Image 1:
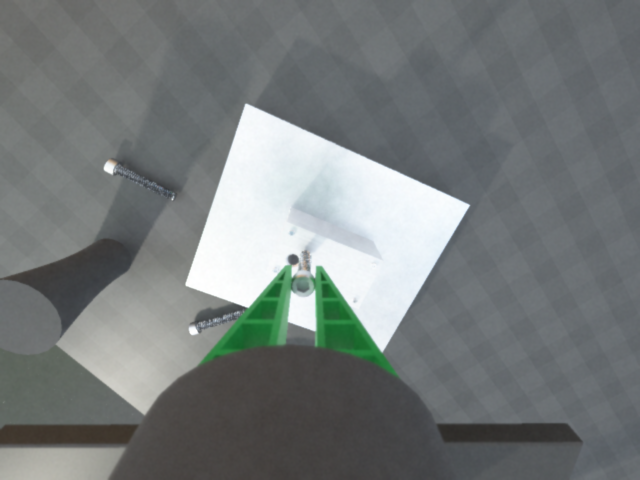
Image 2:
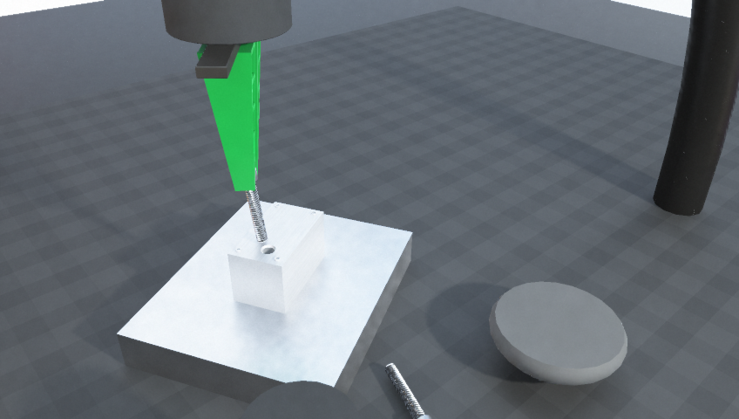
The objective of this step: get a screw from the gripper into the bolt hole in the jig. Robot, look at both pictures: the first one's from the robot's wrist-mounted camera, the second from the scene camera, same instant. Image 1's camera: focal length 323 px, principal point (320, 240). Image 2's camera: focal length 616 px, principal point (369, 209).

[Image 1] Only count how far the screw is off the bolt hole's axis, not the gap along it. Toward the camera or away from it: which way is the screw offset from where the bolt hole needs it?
Toward

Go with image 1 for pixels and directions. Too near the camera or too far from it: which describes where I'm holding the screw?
Too near the camera.

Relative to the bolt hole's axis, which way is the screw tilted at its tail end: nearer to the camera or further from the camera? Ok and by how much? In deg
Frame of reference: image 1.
6.1° nearer

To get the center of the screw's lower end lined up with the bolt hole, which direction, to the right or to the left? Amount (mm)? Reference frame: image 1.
7.8 mm left
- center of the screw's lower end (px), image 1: (305, 255)
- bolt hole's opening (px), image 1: (293, 260)
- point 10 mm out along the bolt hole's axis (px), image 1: (292, 266)
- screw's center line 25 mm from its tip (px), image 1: (304, 267)
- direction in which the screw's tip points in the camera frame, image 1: [-0.02, -0.23, 0.97]
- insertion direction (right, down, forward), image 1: [-0.02, -0.33, 0.94]
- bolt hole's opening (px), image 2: (268, 249)
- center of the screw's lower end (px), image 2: (262, 239)
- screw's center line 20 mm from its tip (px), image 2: (257, 215)
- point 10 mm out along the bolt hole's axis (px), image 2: (267, 237)
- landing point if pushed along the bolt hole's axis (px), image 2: (262, 242)
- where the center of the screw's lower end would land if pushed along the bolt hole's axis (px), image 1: (305, 254)

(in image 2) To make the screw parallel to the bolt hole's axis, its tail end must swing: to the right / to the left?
right

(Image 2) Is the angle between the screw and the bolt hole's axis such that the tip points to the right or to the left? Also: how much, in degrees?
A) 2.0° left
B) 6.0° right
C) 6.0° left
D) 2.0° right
B
